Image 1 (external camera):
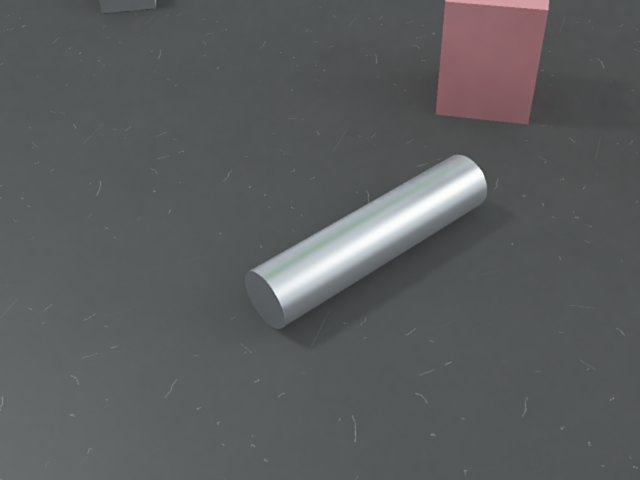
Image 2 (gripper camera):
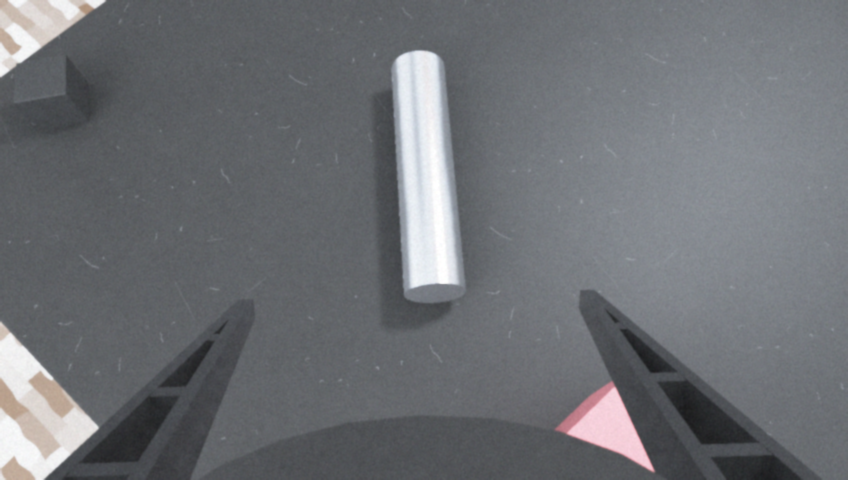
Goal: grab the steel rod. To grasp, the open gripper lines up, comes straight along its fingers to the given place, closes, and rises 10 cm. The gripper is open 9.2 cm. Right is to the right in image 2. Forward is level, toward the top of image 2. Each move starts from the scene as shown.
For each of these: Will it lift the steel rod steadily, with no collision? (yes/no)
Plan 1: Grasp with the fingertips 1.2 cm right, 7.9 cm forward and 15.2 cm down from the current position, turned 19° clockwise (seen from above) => no
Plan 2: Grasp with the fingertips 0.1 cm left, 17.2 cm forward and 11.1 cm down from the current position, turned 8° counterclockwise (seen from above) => no
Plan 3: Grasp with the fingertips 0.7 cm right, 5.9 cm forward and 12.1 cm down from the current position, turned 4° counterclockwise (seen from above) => no
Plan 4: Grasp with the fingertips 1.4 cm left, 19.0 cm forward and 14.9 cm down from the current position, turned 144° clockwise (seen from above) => no
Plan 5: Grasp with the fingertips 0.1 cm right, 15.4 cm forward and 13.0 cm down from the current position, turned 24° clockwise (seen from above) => no
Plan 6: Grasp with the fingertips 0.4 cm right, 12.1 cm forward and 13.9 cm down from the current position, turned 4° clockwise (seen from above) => yes
